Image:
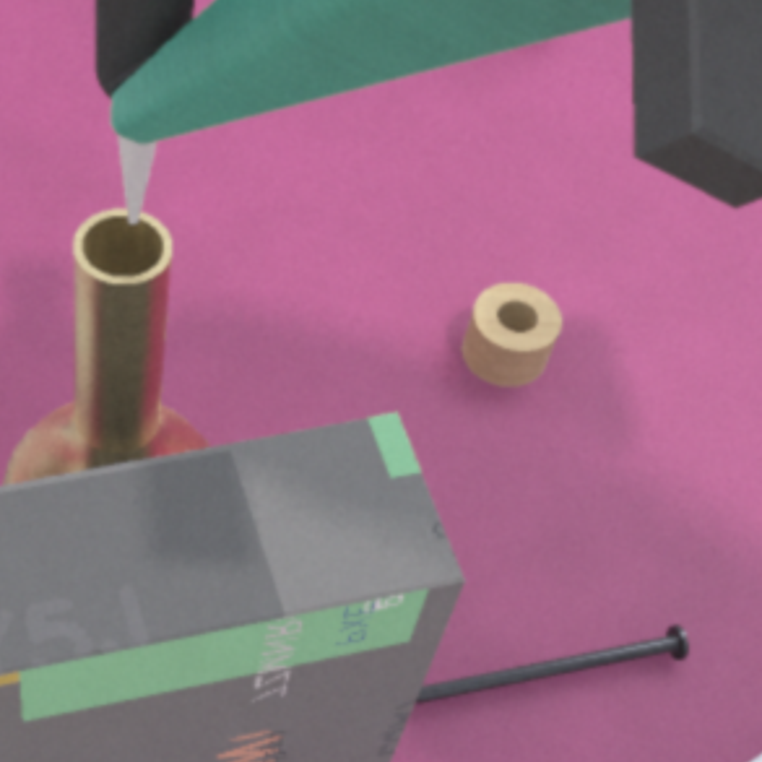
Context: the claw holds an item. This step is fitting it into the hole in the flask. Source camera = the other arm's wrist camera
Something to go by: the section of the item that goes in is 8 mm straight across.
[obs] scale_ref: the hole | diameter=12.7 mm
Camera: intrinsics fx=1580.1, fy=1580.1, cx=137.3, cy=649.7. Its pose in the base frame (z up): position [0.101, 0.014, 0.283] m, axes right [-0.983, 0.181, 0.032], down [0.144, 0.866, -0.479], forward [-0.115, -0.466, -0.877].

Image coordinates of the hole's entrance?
(122, 246)

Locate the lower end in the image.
(133, 219)

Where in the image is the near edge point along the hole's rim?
(121, 277)

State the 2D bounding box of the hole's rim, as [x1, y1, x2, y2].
[81, 215, 164, 277]

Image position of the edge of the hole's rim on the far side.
(124, 215)

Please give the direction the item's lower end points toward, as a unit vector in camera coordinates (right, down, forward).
[-0.03, 0.18, 0.98]

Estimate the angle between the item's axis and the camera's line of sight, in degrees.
25°

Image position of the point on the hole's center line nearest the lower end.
(123, 238)

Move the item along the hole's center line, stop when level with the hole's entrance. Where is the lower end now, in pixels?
(133, 227)

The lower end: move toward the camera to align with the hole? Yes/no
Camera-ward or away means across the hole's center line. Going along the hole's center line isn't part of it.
yes

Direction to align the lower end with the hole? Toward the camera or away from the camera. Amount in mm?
toward, 4.0 mm

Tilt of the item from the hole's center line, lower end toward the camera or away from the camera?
away

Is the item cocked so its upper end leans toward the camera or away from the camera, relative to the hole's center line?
toward

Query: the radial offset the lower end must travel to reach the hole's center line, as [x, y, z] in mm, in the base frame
[2.3, 3.6, 0.0]

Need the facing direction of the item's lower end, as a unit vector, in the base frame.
[-0.06, -0.31, -0.95]
